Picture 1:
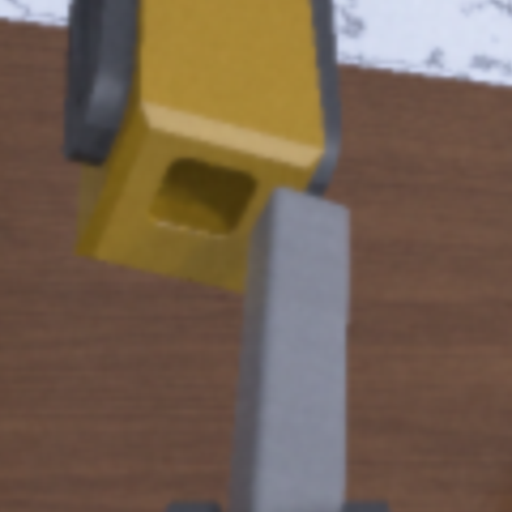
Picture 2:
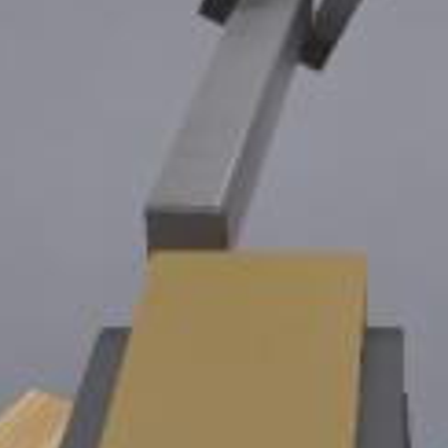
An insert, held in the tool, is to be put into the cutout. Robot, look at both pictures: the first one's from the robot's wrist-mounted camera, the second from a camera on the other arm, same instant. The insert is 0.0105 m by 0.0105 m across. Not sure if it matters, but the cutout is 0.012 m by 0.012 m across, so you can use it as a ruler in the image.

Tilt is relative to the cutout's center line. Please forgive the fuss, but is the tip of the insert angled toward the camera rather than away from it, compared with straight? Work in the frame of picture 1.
No

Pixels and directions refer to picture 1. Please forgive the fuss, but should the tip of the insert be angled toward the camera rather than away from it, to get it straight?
Yes

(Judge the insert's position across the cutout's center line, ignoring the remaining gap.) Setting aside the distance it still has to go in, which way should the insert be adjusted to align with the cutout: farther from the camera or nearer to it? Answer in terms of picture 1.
Farther

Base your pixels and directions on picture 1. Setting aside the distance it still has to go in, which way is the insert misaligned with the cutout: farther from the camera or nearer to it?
Nearer

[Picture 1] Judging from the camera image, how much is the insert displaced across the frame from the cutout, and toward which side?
12.3 mm toward the right

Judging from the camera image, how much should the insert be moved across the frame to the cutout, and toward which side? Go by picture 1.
12.3 mm toward the left

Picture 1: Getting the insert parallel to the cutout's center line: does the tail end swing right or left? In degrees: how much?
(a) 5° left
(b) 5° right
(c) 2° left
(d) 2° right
b

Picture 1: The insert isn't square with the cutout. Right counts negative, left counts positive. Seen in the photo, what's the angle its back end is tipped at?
5°
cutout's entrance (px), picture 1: (203, 198)
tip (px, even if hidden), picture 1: (298, 221)
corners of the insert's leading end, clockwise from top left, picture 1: (279, 186), (344, 208), (317, 255), (253, 235)
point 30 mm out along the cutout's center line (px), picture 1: (205, 364)
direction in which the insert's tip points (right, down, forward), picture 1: [-0.07, -0.63, 0.77]
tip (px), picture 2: (185, 241)
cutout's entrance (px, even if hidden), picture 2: (268, 315)
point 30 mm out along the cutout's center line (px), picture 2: (289, 172)
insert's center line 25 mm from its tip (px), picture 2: (228, 131)
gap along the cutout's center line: 0.0069 m
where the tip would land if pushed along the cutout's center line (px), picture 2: (176, 277)
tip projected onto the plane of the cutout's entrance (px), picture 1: (296, 187)
